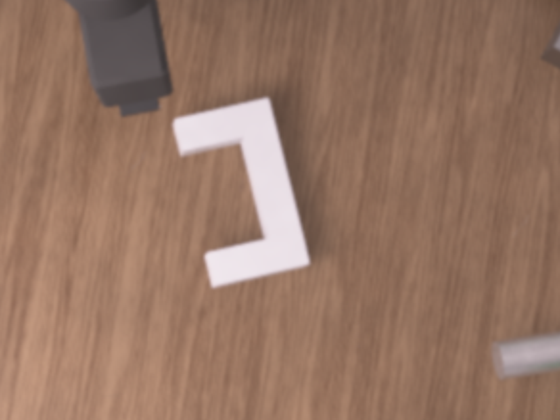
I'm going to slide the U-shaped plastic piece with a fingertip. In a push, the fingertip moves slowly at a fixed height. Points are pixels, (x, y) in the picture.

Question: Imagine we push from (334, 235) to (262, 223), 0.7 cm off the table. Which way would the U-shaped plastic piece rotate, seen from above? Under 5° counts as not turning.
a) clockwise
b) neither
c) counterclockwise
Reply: a
